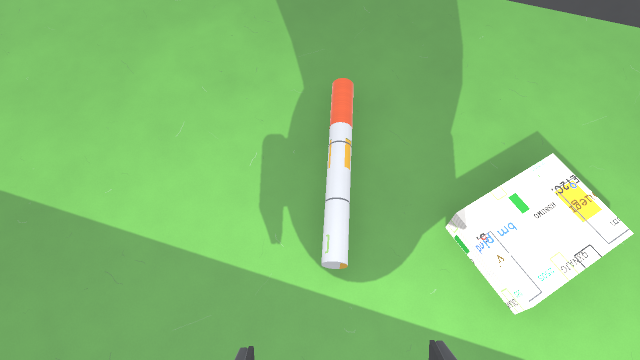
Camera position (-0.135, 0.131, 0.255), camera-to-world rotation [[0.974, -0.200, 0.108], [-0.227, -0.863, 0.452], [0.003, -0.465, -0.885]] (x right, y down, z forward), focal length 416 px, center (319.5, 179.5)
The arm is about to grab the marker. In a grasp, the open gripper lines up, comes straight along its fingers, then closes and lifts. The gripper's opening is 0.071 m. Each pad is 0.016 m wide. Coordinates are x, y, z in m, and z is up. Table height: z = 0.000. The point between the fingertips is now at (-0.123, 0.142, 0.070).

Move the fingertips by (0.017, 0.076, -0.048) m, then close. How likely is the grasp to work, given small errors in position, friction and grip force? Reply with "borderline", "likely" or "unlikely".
unlikely
